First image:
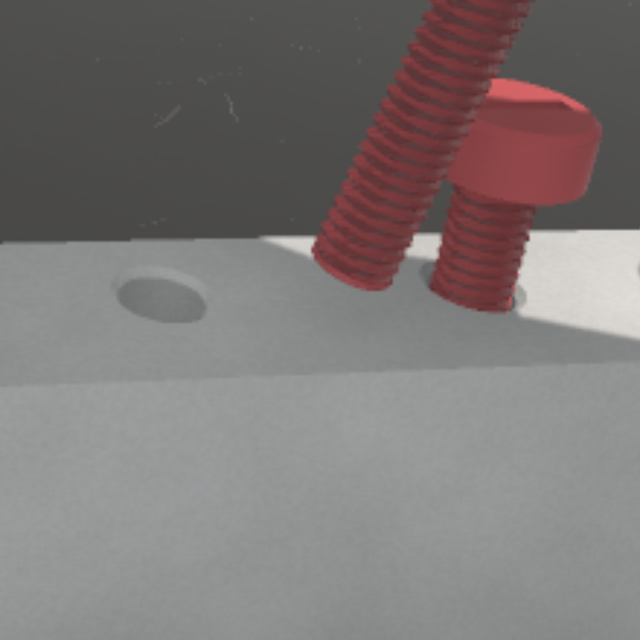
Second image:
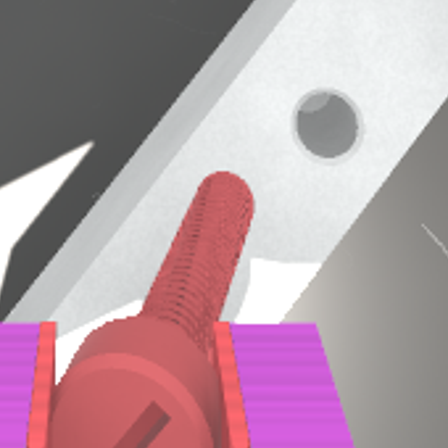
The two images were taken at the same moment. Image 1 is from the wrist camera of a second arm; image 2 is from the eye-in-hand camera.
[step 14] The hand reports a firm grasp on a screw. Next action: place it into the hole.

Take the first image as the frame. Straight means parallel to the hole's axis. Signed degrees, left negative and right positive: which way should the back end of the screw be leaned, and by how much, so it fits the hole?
-12°
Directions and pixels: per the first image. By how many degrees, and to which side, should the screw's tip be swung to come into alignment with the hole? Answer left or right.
12 degrees, right
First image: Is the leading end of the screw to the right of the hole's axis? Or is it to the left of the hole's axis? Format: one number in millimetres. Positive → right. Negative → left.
20.7
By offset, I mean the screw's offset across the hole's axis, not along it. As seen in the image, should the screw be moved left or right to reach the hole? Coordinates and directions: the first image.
Left
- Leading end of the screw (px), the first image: (349, 267)
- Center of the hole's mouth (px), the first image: (162, 293)
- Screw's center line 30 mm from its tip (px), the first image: (460, 44)
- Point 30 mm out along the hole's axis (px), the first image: (196, 69)
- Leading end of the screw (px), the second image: (226, 200)
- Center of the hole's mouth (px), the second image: (327, 126)
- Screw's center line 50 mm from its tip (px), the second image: (156, 374)
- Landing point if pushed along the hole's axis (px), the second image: (225, 187)
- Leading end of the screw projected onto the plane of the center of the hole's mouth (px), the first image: (338, 322)
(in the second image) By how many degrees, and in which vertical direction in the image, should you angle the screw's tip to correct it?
7° down
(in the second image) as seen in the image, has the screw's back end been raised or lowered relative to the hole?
it's been lowered.
